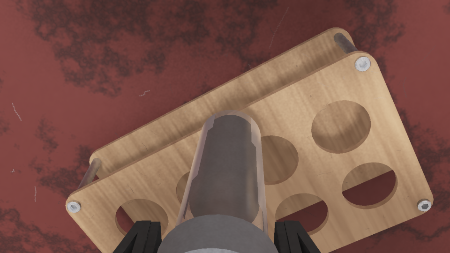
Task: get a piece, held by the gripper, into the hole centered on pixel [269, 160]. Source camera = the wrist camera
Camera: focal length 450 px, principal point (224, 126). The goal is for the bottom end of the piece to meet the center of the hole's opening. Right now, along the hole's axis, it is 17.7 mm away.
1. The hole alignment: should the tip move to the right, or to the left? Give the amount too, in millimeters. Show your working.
Tip at (230, 137), hole at (269, 160)
Gap along the axis ≈ 17.7 mm
Pushed straight in, it lands at (230, 119)
Its miss has a component of 35.0 px to the left
Scale that way ≈ 2.24 px/mm
Offset = 35.0 / 2.24 = 15.6 mm
So: Right, 15.6 mm

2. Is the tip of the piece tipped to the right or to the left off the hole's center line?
Right

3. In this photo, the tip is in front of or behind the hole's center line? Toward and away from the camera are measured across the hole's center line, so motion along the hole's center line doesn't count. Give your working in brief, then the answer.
Tip at (230, 137), hole at (269, 160)
Gap along the axis ≈ 17.7 mm
Pushed straight in, it lands at (230, 119)
Its miss has a component of 45.6 px toward the viewer
Scale that way ≈ 1.98 px/mm
Offset = 45.6 / 1.98 = 23.0 mm
So: In front

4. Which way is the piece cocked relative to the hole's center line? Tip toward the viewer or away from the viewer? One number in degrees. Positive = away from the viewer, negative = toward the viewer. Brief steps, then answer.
If it were straight, the piece would be seen about 27° from end-on
It's seen about 22° from end-on
Its tail end leans 27 - 22 = 5° toward the viewer, so its tip points away from the viewer
So: 5

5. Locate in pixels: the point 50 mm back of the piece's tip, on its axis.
(224, 199)

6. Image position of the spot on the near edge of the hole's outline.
(267, 135)

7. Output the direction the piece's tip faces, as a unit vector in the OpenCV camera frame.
[0.05, -0.35, 0.94]

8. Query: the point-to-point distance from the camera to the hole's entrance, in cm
20.8 cm

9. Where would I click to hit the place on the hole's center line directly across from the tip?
(273, 181)

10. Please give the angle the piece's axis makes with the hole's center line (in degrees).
6°
